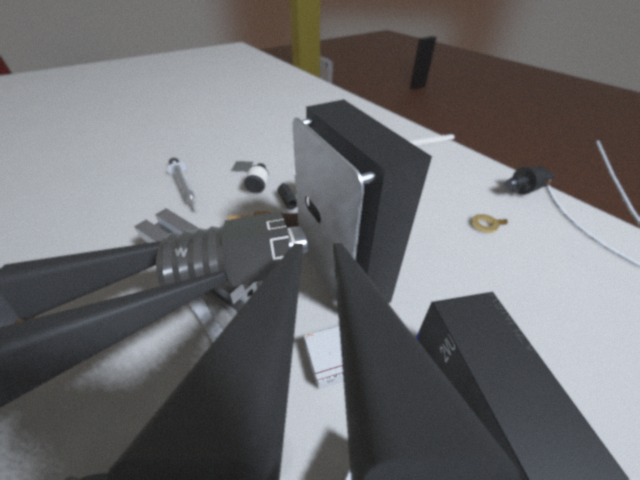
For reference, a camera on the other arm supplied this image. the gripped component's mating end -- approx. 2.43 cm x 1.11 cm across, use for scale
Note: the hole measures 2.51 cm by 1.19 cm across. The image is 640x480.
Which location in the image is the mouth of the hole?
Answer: [312, 209]
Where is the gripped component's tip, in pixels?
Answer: [304, 238]
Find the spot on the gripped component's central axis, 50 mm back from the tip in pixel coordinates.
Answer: [221, 253]
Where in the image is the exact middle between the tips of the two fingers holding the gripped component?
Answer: [216, 254]
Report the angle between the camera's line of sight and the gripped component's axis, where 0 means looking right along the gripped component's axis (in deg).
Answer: 83°
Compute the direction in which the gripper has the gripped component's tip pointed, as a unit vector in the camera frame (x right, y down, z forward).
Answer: [0.97, -0.17, 0.17]
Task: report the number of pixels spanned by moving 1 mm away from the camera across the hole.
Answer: 0.5
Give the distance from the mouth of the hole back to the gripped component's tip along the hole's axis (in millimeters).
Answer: 17.4 mm
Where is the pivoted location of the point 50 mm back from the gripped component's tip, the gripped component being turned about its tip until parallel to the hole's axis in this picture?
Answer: [223, 266]
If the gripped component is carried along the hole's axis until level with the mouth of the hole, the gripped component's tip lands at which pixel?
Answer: [328, 230]
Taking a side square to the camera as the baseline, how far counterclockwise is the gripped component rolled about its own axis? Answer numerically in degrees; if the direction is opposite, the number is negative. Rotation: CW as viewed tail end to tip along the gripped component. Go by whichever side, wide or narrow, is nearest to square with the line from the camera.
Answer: -25
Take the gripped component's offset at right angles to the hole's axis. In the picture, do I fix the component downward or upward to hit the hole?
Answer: Fix it upward in the picture.
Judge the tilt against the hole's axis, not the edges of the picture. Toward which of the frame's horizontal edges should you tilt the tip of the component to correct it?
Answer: Toward the top edge
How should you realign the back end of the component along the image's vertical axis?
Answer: Tilt it down
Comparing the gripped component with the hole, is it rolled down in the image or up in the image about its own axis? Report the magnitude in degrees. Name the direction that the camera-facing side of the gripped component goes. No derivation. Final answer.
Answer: Up, 20°
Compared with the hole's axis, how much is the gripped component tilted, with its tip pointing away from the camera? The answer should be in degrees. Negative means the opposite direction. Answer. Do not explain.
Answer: -10
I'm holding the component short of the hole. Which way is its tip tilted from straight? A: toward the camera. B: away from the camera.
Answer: A
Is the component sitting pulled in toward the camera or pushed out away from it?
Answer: Pulled in toward the camera, 16.8 mm.
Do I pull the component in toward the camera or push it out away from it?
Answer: Push it out away from the camera, 16.8 mm.
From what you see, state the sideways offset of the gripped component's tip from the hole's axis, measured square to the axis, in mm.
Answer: 23.4 mm
